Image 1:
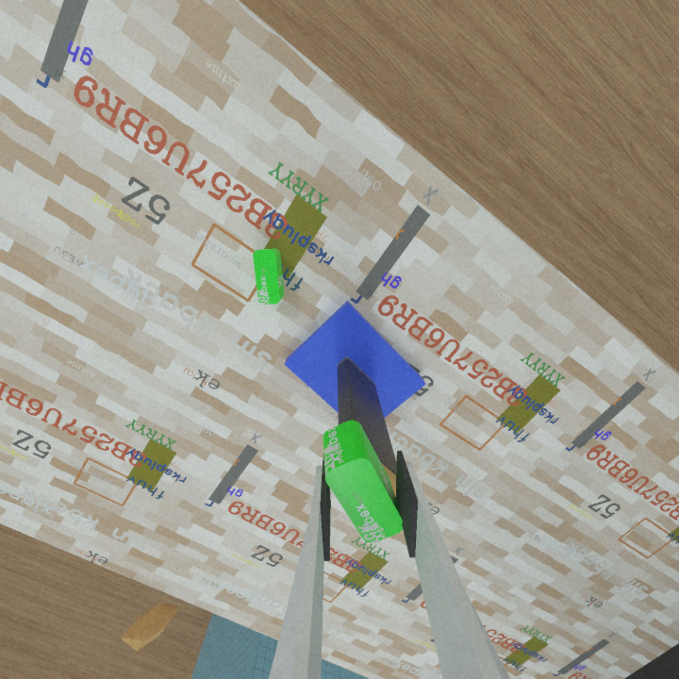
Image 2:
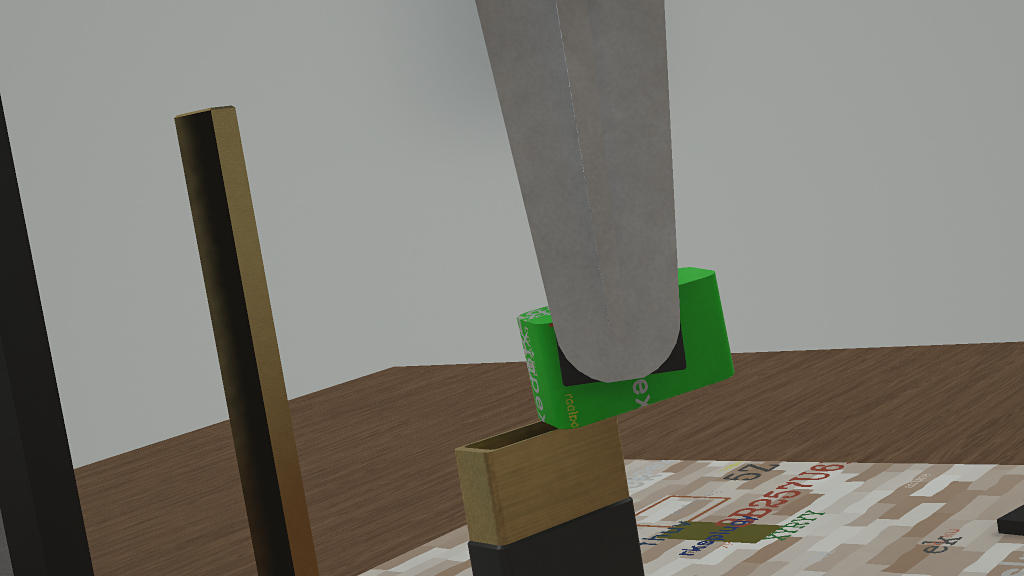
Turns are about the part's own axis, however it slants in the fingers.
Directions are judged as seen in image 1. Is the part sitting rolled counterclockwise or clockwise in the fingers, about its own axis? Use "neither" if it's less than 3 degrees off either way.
Counterclockwise
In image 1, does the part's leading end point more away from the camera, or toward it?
Away
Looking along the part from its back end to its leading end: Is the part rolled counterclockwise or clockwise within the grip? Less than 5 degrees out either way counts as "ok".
Counterclockwise
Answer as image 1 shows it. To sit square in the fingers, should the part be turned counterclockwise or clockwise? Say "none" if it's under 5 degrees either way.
Clockwise
